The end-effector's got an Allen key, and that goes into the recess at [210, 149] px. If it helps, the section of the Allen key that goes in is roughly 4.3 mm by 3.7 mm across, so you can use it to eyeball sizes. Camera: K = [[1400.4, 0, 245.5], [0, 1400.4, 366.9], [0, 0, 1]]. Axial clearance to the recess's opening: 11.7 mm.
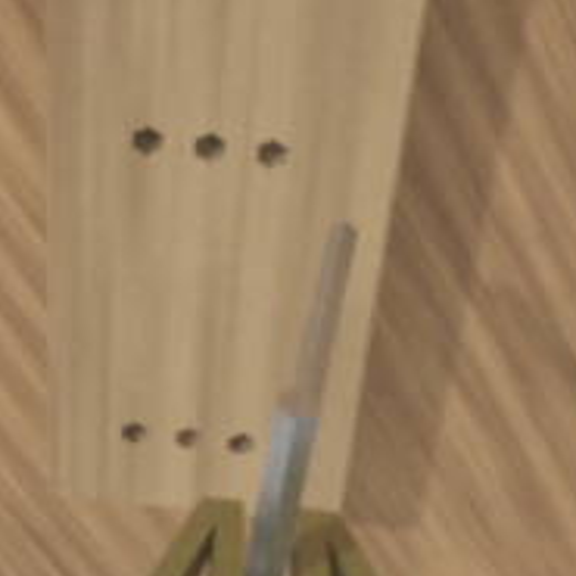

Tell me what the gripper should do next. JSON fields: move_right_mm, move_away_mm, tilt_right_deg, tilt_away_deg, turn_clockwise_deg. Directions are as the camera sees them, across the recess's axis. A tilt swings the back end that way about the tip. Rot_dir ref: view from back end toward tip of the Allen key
{"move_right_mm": -19.3, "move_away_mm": -4.4, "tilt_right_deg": 6, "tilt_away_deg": 1, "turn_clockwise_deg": -3}

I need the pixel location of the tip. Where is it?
[343, 233]

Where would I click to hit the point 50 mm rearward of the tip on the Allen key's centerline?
[289, 466]

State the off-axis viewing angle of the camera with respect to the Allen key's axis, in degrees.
30°

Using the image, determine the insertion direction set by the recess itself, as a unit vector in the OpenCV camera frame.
[0.06, -0.61, 0.79]

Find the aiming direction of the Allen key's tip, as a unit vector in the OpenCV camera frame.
[0.17, -0.57, 0.80]

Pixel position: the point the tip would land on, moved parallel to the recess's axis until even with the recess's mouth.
[344, 189]
